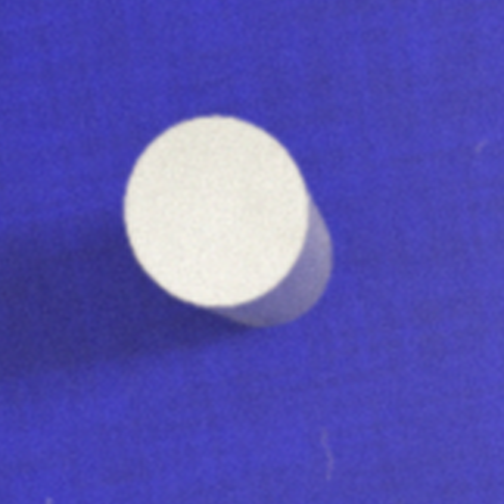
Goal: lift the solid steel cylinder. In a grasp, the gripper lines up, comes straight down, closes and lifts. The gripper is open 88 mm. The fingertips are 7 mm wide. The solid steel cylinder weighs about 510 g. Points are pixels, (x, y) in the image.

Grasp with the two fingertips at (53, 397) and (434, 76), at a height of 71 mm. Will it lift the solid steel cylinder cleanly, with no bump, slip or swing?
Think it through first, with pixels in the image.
Way in: clear.
The fingers overlap it by 23 mm from their tips.
Width at the pads: 29 mm
Once gripped, the pads press on it head-on.
Weight: about 510 g
Center of mass: (242, 237), 3 mm horizontally from the middle of where it's gripped
The pads can hold that.
Answer: Yes.
